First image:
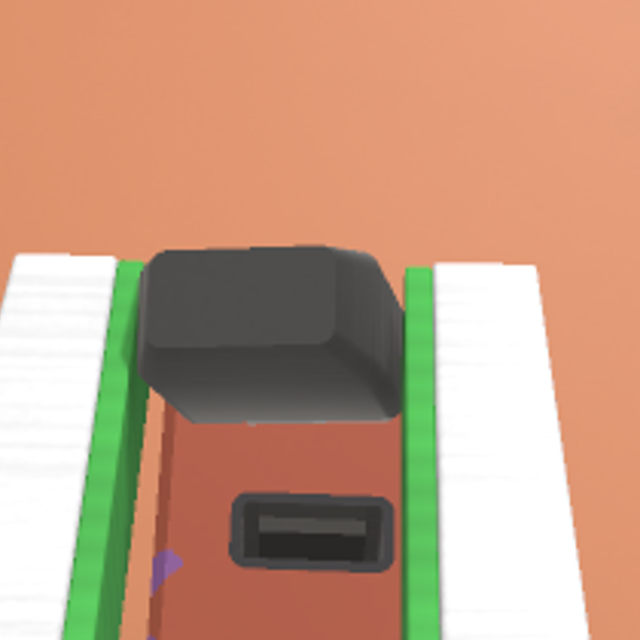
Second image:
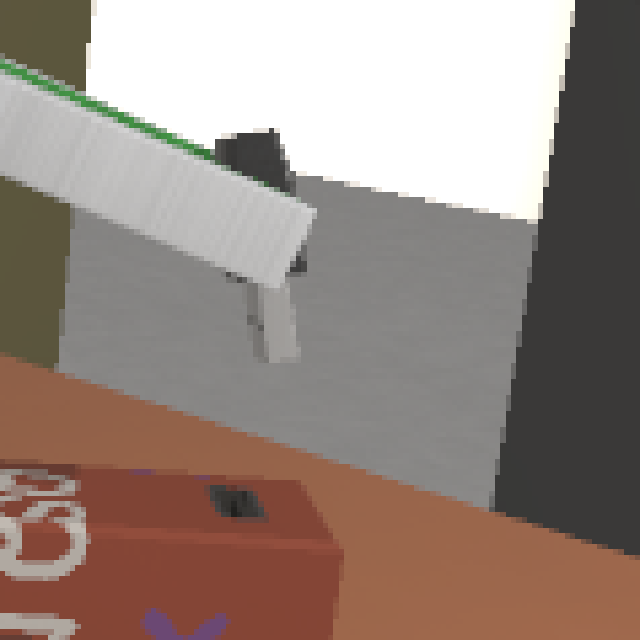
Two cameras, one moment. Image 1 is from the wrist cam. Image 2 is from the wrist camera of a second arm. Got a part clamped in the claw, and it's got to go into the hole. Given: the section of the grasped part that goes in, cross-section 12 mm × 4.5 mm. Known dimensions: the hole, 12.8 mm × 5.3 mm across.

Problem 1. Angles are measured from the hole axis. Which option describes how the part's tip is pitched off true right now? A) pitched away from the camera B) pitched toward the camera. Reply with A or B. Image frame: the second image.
B

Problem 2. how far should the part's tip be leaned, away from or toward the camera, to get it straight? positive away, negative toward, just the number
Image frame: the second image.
+8°

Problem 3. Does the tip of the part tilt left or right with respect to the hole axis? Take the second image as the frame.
right

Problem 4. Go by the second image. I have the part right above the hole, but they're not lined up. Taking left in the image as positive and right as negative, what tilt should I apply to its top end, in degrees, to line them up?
-15°

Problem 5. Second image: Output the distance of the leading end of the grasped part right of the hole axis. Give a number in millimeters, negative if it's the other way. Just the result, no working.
3.0

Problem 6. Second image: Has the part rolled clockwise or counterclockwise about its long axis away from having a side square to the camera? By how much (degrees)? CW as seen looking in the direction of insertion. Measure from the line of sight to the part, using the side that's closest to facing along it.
Can't tell exactly from this view: somewhere between 0 degrees and 30 degrees counterclockwise. A closer look or another angle would help.
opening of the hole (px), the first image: x=312, y=532
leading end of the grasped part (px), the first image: x=319, y=396
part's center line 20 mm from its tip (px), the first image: x=274, y=339
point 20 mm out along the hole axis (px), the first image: x=317, y=440
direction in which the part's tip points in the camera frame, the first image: [0.17, 0.33, 0.93]
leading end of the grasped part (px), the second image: x=276, y=359
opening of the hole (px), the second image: x=236, y=502
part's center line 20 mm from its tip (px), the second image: x=257, y=220
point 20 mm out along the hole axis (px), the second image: x=253, y=371
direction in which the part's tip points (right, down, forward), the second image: [0.15, 0.98, 0.10]
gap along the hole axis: 22.0 mm
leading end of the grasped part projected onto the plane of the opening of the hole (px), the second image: x=256, y=504
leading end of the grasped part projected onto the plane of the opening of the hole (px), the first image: x=313, y=500

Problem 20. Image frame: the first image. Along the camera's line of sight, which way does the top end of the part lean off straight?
Toward the camera
